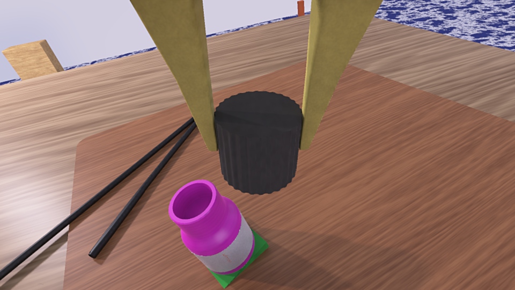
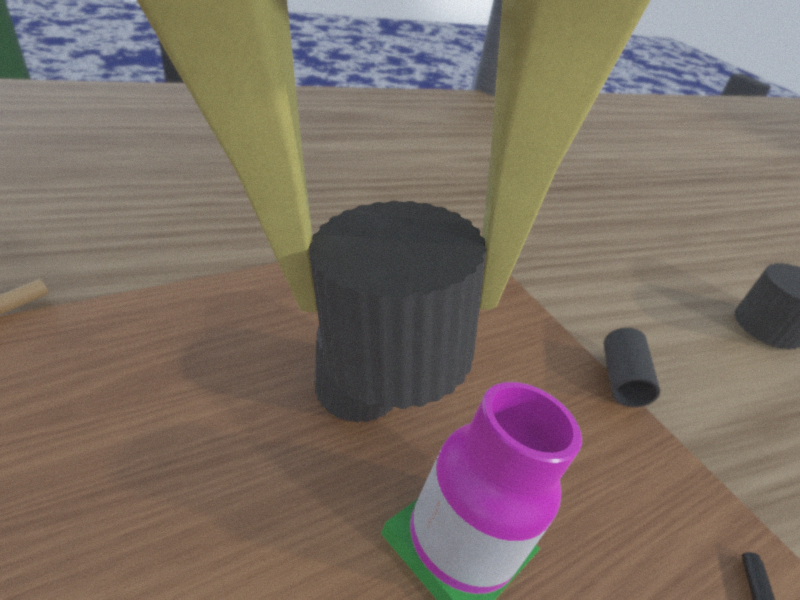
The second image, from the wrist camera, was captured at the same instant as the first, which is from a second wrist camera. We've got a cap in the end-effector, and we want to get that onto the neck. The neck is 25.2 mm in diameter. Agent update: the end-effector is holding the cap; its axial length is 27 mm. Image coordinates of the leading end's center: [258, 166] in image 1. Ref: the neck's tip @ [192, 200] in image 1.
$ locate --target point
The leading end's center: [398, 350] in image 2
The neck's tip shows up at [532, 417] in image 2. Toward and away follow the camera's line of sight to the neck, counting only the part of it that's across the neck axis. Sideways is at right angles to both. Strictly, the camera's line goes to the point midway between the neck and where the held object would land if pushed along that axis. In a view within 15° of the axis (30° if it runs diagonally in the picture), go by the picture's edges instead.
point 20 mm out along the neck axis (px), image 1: [172, 174]
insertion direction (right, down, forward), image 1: [0.27, 0.69, 0.67]
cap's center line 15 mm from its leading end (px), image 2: [398, 295]
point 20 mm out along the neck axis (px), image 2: [568, 356]
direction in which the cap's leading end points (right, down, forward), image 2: [0.00, 0.78, 0.63]
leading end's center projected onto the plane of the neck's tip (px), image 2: [383, 394]
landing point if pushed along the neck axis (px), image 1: [266, 184]
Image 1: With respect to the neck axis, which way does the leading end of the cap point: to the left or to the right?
left
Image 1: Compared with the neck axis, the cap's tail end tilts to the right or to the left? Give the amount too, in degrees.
16° right
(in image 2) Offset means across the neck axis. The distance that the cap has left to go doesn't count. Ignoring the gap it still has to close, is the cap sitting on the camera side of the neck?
Yes
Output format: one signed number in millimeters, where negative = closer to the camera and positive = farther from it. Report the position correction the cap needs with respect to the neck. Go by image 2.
15.8
